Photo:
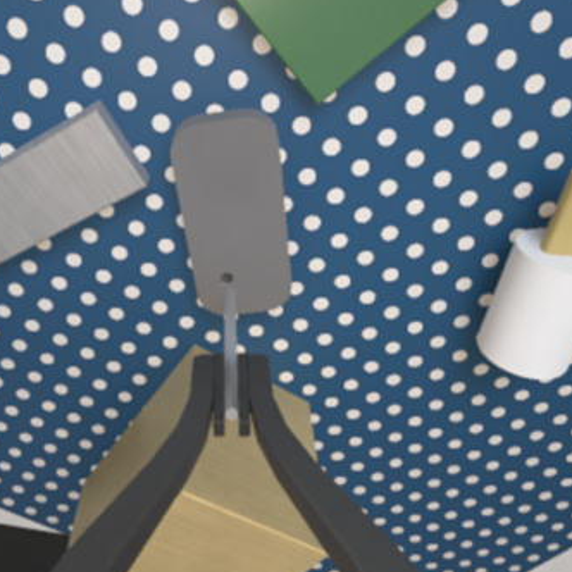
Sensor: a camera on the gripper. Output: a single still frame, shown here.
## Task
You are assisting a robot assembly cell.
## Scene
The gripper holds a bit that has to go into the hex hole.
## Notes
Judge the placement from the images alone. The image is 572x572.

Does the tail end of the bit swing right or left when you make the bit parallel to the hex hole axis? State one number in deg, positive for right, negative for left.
0
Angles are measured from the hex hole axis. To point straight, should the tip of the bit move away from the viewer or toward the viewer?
toward
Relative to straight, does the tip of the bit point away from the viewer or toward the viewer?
away
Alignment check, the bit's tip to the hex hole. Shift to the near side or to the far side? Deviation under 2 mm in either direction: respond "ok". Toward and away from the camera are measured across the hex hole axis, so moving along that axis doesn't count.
ok
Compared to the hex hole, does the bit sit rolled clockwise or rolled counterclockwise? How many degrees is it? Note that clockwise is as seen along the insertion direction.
Unclear from this view: probably between 26 degrees clockwise and 18 degrees counterclockwise. A closer look or another angle would help.
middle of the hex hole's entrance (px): [226, 278]
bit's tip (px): [230, 292]
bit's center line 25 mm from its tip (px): [230, 333]
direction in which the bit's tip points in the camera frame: [0.02, -0.46, 0.89]
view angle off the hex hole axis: 33 degrees
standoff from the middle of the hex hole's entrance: 8.9 mm
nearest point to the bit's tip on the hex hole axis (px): [226, 294]
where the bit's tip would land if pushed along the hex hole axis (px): [230, 277]
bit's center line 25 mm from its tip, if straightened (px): [229, 344]
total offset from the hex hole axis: 1.3 mm
